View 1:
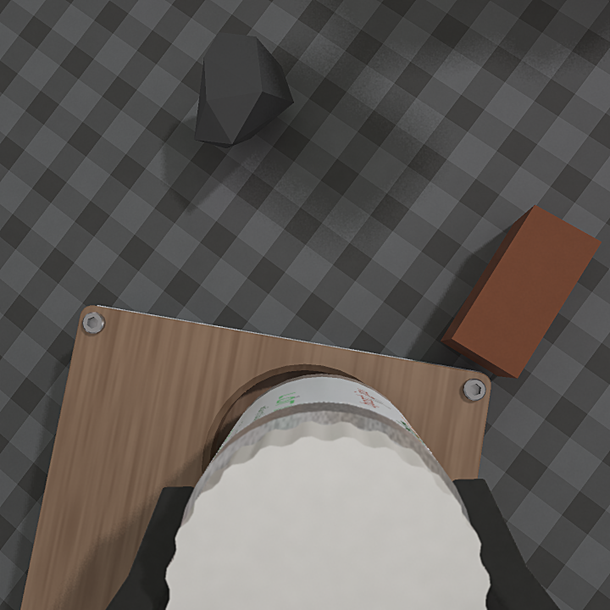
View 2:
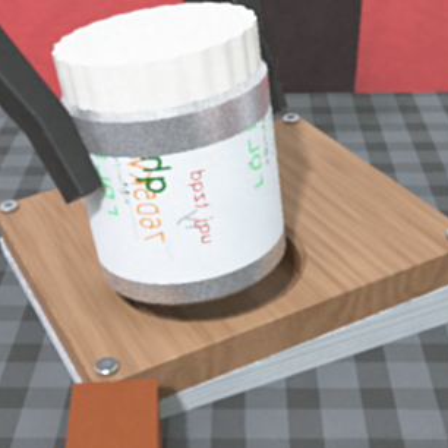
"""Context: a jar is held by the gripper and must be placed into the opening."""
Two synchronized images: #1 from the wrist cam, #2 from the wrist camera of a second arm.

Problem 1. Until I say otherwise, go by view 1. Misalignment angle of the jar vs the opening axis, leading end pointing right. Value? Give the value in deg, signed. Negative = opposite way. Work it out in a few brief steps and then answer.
Leading end at [321, 469]
50 mm back along its center line: [324, 542]
If it were straight, that would be at [326, 520]
The difference has a component of 2.0 px left
At about 4.68 px/mm, that's 2.0 / 4.68 = 0.4 mm
Its rear end leans asin(0.4 / 50) = 0° that way
Final answer: 0
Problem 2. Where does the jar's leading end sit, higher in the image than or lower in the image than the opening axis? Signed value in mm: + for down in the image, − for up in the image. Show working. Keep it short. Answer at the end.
Leading end at [321, 469], opening at [305, 468]
Gap along the axis ≈ 3.6 mm
Pushed straight in, it lands at [321, 467]
Its miss has a component of 1.0 px up in the image
Scale that way ≈ 3.26 px/mm
Offset = 1.0 / 3.26 = 0.3 mm
Final answer: -0.3
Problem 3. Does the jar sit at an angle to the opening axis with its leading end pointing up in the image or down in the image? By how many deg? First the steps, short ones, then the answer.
Leading end at [321, 469]
50 mm back along its center line: [324, 542]
If it were straight, that would be at [326, 520]
The difference has a component of 22.0 px down in the image
At about 4.81 px/mm, that's 22.0 / 4.81 = 4.6 mm
Its rear end leans asin(4.6 / 50) = 5° that way, so its leading end points up in the image
Final answer: 5° up
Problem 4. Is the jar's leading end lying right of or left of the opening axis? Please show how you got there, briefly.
Leading end at [321, 469], opening at [305, 468]
Gap along the axis ≈ 3.6 mm
Pushed straight in, it lands at [321, 467]
Its miss has a component of 16.7 px right
Scale that way ≈ 3.2 px/mm
Offset = 16.7 / 3.2 = 5.2 mm
Final answer: right
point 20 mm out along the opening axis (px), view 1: [304, 483]
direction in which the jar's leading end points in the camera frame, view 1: [0.03, -0.02, 1.00]
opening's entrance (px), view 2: [208, 261]
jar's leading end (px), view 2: [194, 258]
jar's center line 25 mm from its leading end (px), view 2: [181, 187]
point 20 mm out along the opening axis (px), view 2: [201, 208]
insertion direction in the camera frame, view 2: [0.10, 0.76, 0.64]
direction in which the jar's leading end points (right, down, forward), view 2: [0.15, 0.81, 0.57]
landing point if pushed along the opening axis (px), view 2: [195, 268]
